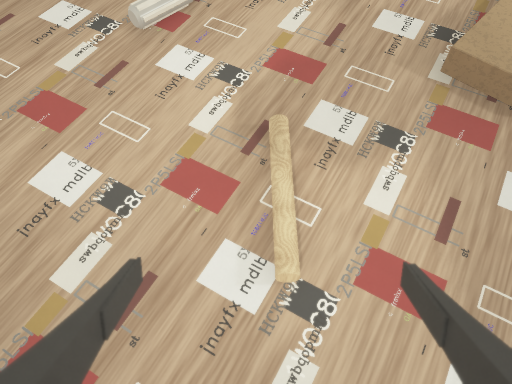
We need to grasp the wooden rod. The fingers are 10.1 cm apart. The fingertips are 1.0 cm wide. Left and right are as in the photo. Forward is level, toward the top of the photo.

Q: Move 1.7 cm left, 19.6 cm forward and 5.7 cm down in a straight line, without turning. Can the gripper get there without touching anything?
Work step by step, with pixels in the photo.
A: Path of the gripper's tip: (270, 271) to (242, 62)
Height above the table: 10.7 cm to 5.0 cm
Nothing is in the way.
Answer: Yes.
